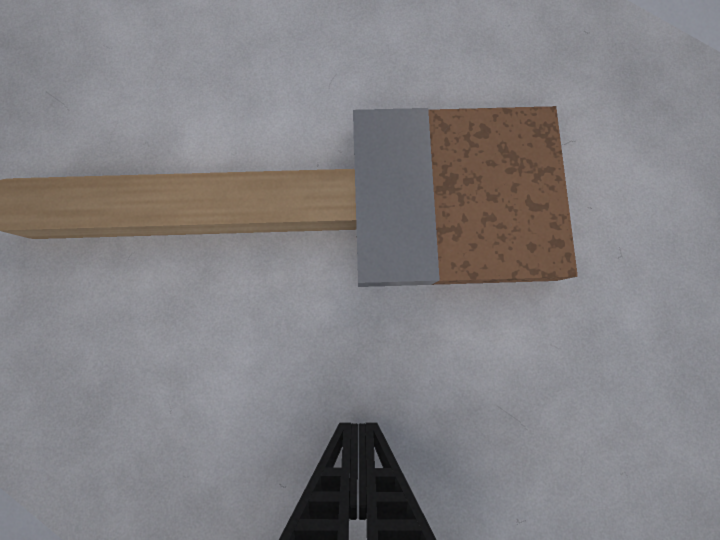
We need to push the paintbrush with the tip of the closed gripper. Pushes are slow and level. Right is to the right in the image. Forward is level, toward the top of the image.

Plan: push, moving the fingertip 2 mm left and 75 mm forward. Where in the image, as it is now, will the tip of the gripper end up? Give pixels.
(353, 204)

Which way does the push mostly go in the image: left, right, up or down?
up

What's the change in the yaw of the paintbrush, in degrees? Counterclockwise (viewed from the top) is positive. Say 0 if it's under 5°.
0
